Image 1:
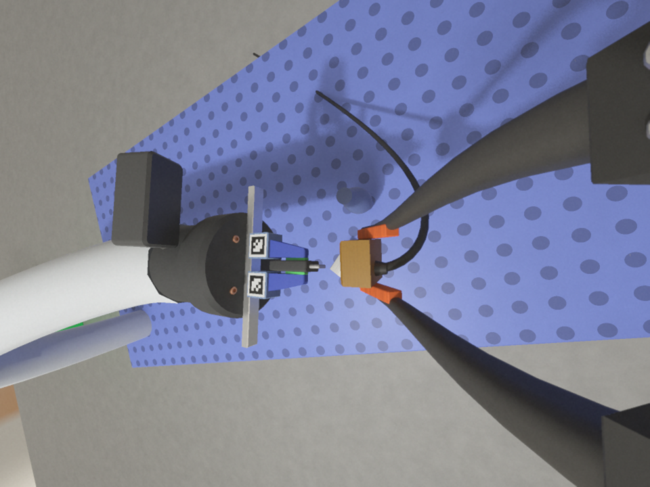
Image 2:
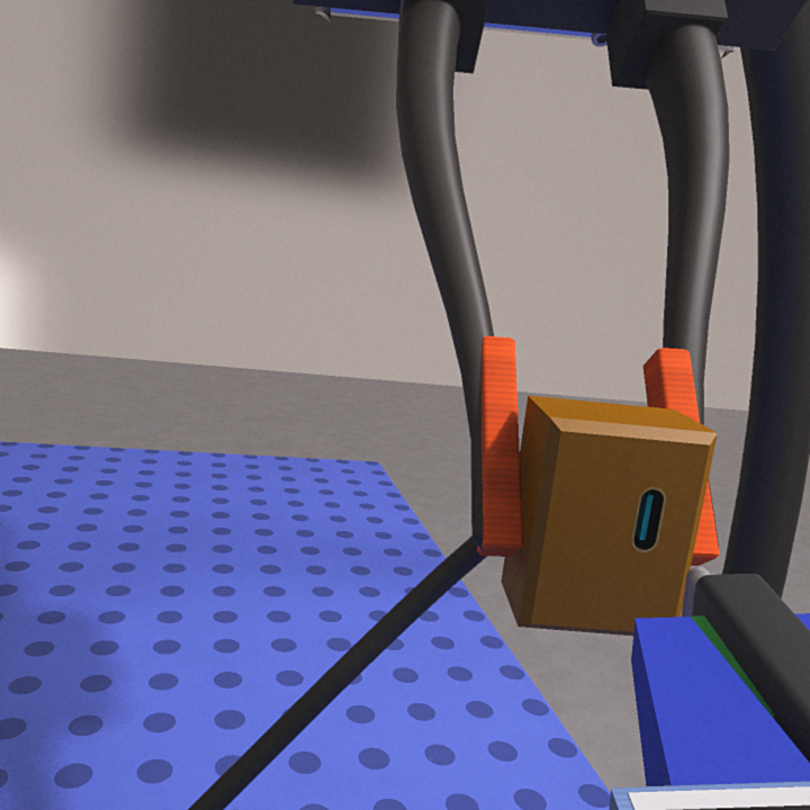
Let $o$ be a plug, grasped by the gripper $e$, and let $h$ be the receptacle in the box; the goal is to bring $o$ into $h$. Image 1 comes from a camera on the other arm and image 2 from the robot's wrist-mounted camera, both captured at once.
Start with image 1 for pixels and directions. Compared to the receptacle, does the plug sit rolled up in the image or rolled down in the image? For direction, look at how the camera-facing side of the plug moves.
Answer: up

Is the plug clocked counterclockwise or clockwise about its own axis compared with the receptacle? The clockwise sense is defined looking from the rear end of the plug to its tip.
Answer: counterclockwise

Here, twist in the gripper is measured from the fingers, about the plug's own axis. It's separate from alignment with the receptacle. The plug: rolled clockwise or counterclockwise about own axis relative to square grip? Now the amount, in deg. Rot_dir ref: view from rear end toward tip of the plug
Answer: 0°

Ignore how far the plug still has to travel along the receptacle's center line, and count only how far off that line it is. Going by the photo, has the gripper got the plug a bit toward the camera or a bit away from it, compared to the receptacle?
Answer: A bit away from the camera, 3.0 mm.

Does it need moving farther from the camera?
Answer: No.

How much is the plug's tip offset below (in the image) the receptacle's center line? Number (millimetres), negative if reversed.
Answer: -0.6

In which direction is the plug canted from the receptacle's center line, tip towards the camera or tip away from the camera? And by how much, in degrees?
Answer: towards, 6°

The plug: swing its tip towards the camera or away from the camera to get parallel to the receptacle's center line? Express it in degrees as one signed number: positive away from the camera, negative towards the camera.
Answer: 6
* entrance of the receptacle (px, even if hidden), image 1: (347, 268)
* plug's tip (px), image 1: (322, 266)
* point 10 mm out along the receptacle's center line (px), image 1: (330, 267)
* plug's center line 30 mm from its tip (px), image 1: (283, 265)
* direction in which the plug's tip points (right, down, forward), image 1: [0.87, -0.02, -0.49]
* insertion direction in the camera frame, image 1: [0.92, -0.02, -0.39]
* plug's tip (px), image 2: (693, 595)
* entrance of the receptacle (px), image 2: (648, 519)
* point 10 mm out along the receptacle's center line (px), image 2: (677, 549)
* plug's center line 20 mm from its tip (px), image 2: (781, 719)
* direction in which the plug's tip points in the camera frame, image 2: [-0.02, -0.32, 0.95]
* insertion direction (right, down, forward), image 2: [-0.03, -0.21, 0.98]
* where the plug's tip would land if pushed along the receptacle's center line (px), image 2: (643, 540)
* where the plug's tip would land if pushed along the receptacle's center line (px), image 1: (348, 266)

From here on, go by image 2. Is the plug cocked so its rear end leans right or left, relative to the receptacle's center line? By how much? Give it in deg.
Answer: 0°

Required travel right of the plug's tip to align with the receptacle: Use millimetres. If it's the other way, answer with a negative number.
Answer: 0.5
